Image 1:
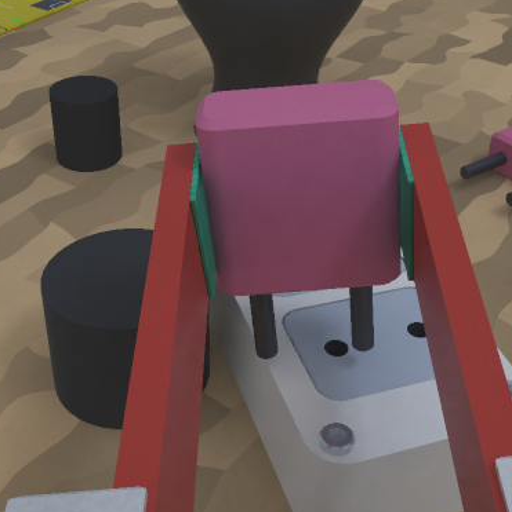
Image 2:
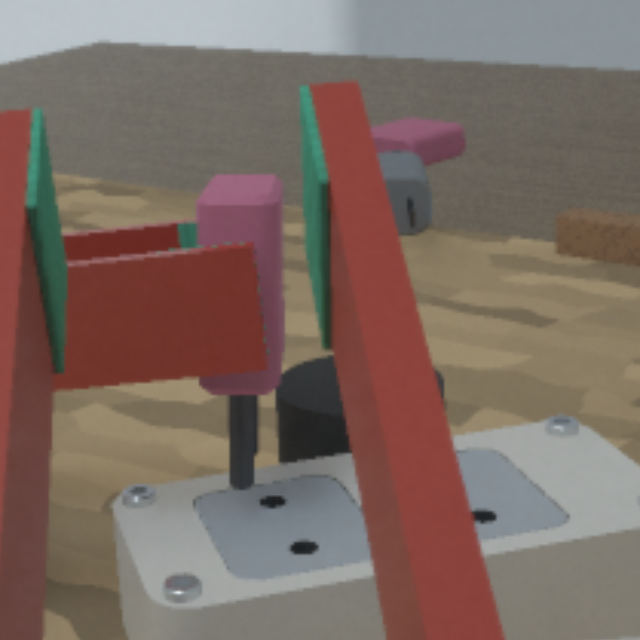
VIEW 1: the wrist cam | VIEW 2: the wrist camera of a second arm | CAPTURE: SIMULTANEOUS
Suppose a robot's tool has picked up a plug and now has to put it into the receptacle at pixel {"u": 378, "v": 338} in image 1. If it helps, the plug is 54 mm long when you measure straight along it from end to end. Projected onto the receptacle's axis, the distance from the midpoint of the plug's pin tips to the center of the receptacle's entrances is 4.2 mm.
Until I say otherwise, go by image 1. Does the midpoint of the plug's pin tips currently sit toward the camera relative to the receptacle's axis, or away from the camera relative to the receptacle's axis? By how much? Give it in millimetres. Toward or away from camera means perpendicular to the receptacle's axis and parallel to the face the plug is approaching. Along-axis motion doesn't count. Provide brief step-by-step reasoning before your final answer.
Image 1: tip at (315, 349), receptacle at (378, 338)
Image 2: tip at (244, 469), receptacle at (288, 523)
Let g be the gap along the axis, d the offset away from image 1's camera, and s the offset to the right in image 1
s ≈ -12.5 mm
In image 1 it looks -3.9 mm out along the axis: 0.76 g + 0.65 d + 0.03 s = -3.9
In image 2 it looks -7.5 mm across the axis (right is positive): 0.98 d - 0.2 s = -7.5
Solving: g = 4.1 mm, d = -10.2 mm
So: Toward, 10.2 mm

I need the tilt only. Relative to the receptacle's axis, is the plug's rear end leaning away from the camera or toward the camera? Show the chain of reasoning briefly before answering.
If it were straight, the plug would be seen about 48° from end-on
It's seen about 50° from end-on
Its rear end leans 50 - 48 = 2° away from the camera, so its tip points toward the camera
So: Away

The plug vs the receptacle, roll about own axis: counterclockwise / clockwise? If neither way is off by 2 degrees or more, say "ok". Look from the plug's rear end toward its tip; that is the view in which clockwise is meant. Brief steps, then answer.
Across its tip, its midline runs from (256, 354) to (373, 345)
Matched to the receptacle, that would run from (259, 366) to (368, 333)
So it's rolled about 18° clockwise
So: Clockwise

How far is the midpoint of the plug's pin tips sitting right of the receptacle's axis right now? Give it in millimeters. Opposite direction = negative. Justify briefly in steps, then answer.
Tip at (315, 349), receptacle at (378, 338)
Gap along the axis ≈ 4.2 mm
Pushed straight in, it lands at (314, 365)
Its miss has a component of 61.1 px left
Scale that way ≈ 4.89 px/mm
Offset = 61.1 / 4.89 = 12.5 mm
So: -12.5
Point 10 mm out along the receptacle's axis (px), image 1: (383, 301)
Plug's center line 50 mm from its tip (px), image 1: (297, 120)
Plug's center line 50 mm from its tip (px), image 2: (241, 205)
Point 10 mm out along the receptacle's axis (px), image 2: (284, 472)
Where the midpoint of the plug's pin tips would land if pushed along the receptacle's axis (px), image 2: (246, 490)

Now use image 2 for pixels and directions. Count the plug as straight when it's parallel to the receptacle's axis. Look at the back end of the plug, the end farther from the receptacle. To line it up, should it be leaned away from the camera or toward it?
Toward it

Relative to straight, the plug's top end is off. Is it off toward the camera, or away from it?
away
